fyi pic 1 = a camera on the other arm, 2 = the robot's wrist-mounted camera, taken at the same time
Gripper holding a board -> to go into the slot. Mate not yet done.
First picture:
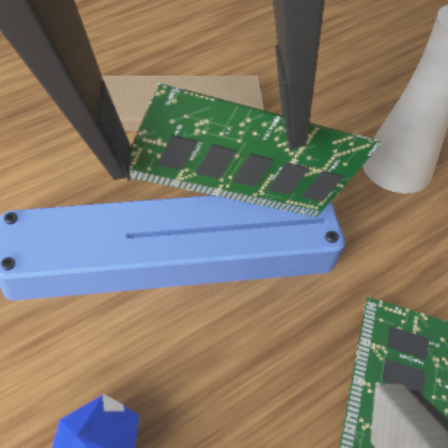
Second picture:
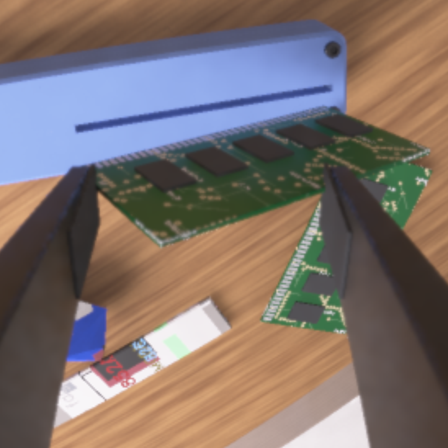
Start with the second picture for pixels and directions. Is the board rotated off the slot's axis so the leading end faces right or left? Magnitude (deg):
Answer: left, 19.1°

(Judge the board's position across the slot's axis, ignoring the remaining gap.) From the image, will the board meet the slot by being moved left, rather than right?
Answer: No

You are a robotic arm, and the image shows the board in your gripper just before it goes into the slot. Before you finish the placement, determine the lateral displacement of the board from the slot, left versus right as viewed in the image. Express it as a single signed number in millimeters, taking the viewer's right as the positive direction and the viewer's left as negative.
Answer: -4 mm

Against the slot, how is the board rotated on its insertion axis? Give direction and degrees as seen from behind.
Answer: Clockwise 4.3°

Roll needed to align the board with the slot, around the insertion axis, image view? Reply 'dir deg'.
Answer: ccw 4.3

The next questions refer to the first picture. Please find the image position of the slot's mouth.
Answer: [227, 228]

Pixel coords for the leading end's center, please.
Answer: [223, 196]

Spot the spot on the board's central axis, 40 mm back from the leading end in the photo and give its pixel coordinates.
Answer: [274, 118]

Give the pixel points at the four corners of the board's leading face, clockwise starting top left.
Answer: [124, 173], [311, 213], [312, 217], [124, 177]

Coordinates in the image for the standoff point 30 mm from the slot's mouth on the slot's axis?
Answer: [236, 178]

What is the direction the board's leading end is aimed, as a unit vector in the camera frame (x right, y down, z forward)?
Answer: [-0.35, 0.60, 0.72]

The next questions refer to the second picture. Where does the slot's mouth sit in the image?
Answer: [209, 107]

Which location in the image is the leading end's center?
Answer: [213, 135]

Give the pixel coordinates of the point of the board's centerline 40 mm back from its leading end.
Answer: [313, 189]

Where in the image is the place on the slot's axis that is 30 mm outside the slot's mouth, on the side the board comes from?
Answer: [237, 147]

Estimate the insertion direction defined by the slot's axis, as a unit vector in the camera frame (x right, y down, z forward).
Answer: [-0.24, -0.36, 0.90]

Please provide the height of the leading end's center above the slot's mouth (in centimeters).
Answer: 2.0 cm

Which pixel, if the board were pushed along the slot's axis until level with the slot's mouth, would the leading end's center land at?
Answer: [196, 109]

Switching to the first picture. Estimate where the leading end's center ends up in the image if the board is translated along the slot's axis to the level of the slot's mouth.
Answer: [218, 228]

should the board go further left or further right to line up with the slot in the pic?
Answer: further right

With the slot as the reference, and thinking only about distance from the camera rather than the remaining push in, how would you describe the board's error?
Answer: Closer to the camera than the target
